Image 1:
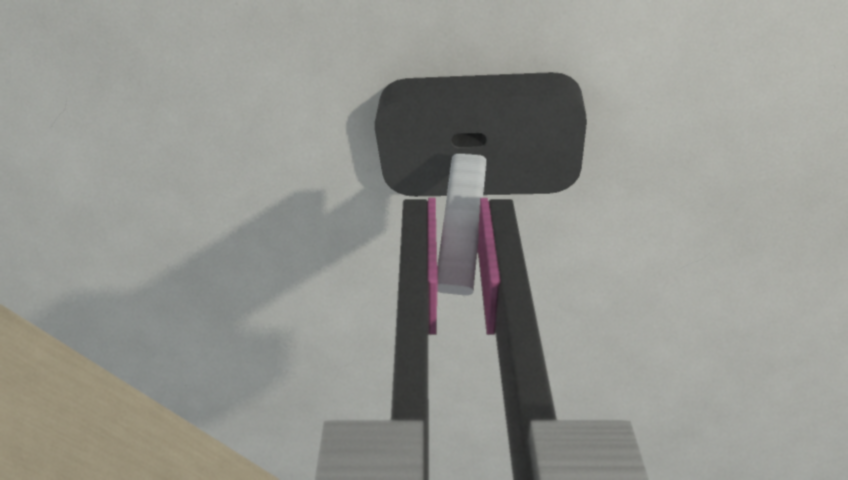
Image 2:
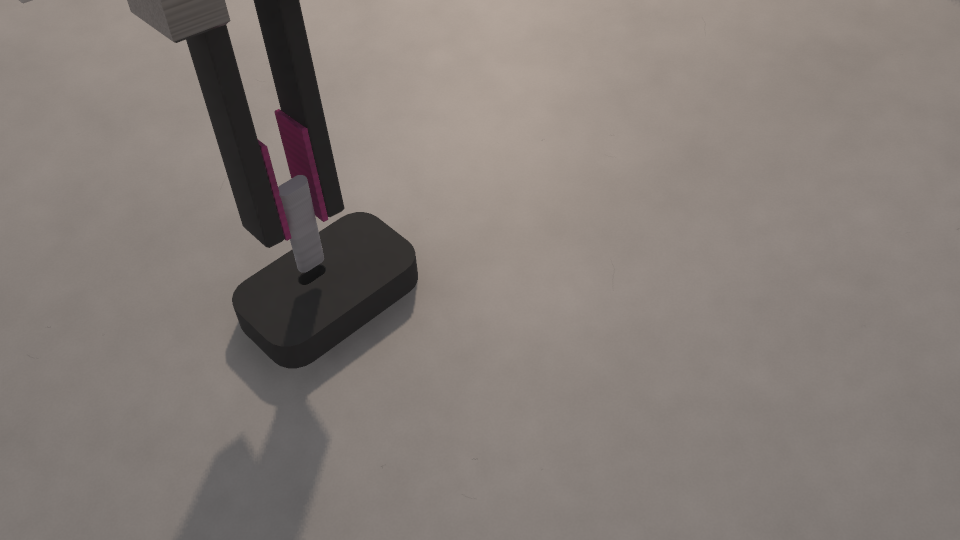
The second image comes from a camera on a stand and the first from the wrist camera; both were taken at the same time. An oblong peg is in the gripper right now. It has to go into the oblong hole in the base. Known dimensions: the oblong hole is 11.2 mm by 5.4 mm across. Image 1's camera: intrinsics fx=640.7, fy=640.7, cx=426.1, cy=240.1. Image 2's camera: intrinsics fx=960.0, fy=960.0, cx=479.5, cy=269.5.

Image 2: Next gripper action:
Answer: Swing the oblong peg's back end 11° away from the camera, pivoting on its tip. Roll it 4° counterclockwise, as seen from its back end. Shift the oblong peg 1 mm left and 1 mm away from the camera. Then push it straight in.
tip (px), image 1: (469,159)
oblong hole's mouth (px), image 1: (469,140)
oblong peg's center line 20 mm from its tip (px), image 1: (463,210)
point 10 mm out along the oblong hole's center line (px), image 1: (468,160)
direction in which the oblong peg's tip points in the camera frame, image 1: [0.12, -0.82, 0.56]
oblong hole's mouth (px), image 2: (311,274)
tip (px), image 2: (310,262)
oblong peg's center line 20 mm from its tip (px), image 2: (303,232)
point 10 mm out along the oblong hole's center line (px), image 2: (307,256)
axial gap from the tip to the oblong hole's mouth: 8 mm
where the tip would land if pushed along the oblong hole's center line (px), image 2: (314,276)
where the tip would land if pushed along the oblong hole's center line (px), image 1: (469,144)
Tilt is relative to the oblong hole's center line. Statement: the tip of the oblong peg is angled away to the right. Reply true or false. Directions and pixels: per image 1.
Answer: true
